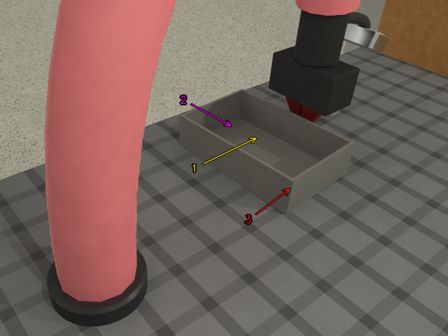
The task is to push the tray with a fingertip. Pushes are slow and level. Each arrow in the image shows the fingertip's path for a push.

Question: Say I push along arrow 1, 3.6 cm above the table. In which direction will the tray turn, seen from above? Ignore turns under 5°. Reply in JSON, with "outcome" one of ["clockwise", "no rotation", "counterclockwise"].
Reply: {"outcome": "no rotation"}

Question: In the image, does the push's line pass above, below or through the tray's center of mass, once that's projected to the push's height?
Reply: Through it

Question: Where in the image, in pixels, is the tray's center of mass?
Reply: (260, 149)

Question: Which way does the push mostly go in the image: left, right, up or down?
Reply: right

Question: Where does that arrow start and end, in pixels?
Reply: From (203, 163) to (255, 138)
